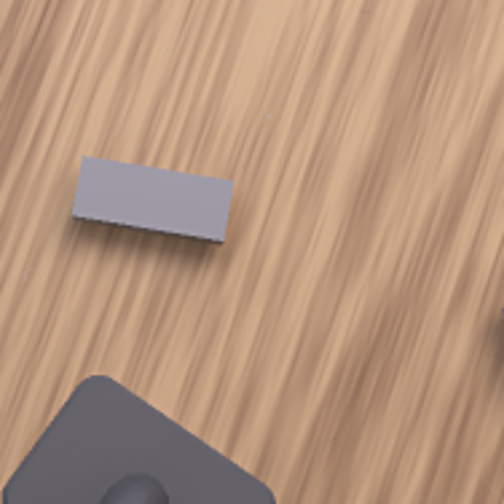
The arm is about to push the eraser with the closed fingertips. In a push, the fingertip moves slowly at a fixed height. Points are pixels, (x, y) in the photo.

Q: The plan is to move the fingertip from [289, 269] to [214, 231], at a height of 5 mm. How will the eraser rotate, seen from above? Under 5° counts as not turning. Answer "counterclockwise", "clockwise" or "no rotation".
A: no rotation
